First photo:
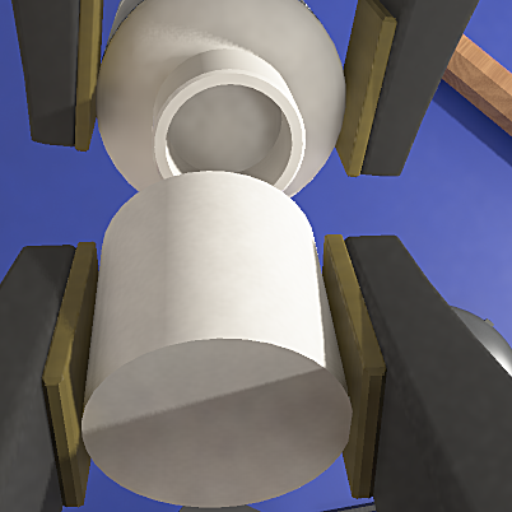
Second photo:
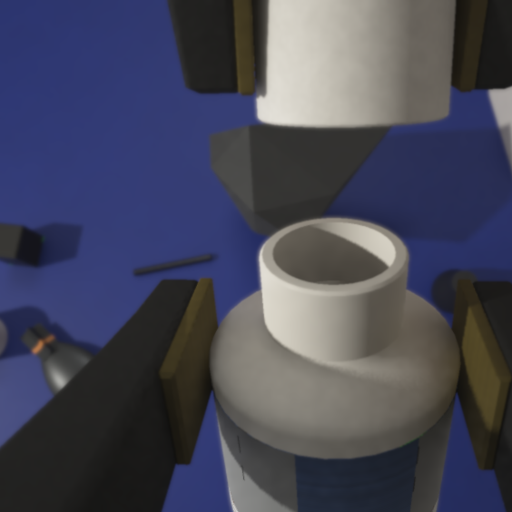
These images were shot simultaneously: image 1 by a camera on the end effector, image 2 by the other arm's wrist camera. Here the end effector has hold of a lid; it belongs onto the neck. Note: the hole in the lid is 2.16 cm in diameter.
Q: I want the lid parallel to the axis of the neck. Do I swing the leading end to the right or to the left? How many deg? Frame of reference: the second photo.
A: 1° left
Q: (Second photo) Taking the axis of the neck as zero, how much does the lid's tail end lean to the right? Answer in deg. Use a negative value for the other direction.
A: -1
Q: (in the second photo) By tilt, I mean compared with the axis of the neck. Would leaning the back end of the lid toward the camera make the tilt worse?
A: No
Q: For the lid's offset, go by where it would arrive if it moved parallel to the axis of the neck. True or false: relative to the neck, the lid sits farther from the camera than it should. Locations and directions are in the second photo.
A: True
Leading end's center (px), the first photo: [208, 257]
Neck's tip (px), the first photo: [228, 146]
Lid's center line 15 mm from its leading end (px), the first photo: [213, 353]
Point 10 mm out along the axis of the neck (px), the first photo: [234, 176]
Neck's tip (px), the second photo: [333, 250]
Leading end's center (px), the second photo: [352, 116]
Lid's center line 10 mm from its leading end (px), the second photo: [352, 34]
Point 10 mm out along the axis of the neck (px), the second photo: [333, 181]
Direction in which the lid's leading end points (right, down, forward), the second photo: [0.02, 0.93, 0.36]
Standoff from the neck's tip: 15.7 mm
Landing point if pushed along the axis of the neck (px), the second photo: [350, 222]
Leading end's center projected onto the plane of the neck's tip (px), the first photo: [203, 201]
